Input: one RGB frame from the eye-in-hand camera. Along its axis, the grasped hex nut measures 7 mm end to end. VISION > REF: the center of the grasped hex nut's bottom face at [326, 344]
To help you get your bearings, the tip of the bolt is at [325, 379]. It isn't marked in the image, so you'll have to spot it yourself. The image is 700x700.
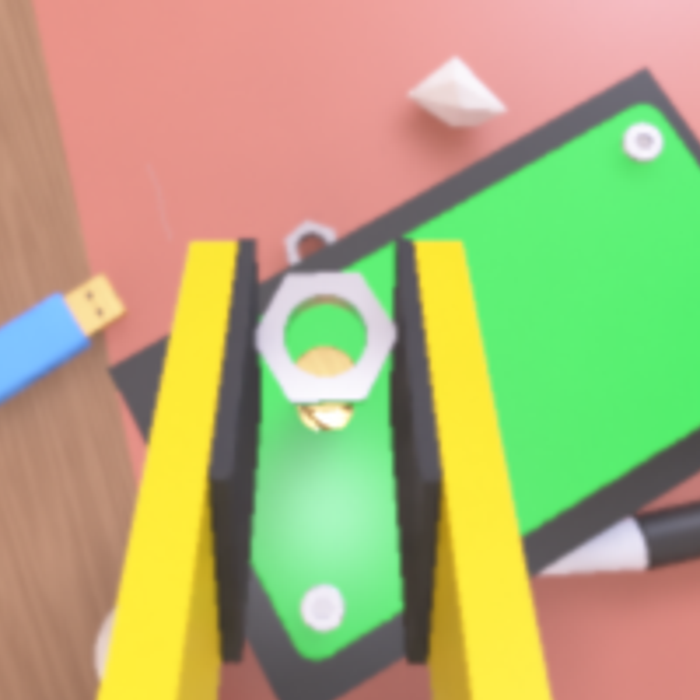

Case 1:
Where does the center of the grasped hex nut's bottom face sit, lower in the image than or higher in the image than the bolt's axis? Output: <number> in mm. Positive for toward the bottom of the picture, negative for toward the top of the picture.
-2.7
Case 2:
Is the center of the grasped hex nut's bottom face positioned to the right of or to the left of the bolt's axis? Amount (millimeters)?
Right, 0.2 mm
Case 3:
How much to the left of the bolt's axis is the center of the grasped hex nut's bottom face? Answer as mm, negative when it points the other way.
-0.2
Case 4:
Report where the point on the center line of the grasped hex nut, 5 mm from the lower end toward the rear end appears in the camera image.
[325, 338]
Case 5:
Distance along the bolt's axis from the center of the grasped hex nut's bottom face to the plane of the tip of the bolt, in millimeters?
Unclear when looking along the axis: roughly 5 to 19 mm. A look from the side would help.
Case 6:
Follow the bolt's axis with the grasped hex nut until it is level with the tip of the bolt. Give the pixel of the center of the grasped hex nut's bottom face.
[326, 355]
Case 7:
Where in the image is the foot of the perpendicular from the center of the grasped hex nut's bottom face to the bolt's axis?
[324, 370]
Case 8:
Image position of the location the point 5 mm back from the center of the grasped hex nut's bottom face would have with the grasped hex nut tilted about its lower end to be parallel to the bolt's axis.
[325, 337]
